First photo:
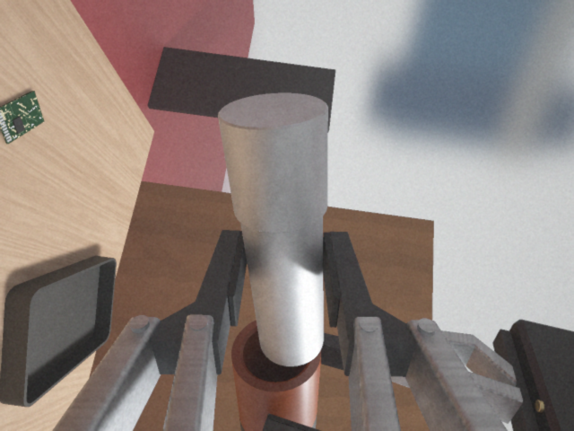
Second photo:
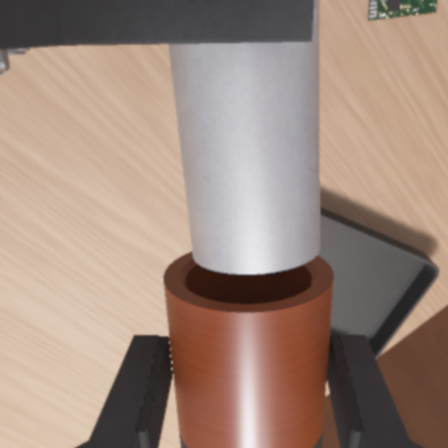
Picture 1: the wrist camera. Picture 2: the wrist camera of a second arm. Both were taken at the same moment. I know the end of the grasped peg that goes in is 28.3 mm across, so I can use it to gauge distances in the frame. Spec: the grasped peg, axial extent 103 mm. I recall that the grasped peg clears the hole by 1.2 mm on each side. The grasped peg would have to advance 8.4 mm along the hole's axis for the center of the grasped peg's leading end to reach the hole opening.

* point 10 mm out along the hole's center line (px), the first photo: (275, 334)
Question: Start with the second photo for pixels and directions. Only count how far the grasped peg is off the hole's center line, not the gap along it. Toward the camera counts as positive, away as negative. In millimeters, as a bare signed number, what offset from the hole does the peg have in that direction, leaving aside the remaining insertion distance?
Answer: 7
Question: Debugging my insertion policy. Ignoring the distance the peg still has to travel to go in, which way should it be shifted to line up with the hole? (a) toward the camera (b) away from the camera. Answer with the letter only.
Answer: b
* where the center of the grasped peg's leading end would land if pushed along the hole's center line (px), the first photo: (291, 349)
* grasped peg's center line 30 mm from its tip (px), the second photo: (247, 106)
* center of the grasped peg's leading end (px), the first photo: (291, 337)
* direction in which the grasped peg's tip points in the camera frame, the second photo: [0.06, 0.89, 0.45]
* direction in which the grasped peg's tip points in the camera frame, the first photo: [0.06, 0.83, 0.56]
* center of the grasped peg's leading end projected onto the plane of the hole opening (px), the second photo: (256, 283)
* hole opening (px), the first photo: (276, 349)
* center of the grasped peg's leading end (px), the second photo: (256, 249)
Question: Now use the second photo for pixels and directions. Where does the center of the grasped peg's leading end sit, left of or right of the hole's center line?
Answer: right
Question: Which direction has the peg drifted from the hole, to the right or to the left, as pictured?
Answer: It has drifted to the right.
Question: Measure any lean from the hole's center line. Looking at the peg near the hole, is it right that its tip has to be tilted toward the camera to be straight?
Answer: No
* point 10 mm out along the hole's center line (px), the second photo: (247, 232)
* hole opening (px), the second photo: (248, 272)
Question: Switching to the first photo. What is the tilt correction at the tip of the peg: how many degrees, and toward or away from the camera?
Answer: 2° toward the camera
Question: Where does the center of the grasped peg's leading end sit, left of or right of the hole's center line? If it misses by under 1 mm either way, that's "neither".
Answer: right
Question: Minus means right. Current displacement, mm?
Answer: -7 mm
